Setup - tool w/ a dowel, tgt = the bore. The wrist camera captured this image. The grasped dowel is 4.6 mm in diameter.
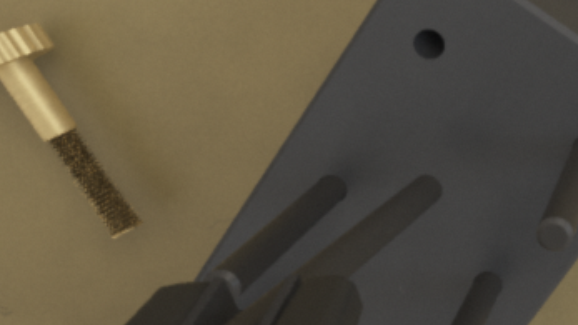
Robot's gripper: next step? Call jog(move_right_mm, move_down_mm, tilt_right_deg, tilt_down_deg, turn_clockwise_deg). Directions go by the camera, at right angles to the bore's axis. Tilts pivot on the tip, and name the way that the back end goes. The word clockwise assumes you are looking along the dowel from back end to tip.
jog(-1.2, -20.1, 9, 0, 0)
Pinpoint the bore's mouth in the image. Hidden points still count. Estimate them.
(429, 44)
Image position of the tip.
(429, 187)
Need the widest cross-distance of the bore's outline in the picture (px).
32 px
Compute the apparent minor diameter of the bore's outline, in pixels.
30 px
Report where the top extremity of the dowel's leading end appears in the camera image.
(428, 176)
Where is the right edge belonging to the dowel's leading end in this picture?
(440, 187)
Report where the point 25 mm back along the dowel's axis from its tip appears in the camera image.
(326, 270)
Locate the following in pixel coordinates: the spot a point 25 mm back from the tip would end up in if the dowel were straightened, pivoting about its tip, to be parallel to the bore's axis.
(360, 271)
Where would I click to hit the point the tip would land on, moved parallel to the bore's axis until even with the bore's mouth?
(446, 166)
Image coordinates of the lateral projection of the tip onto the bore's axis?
(410, 57)
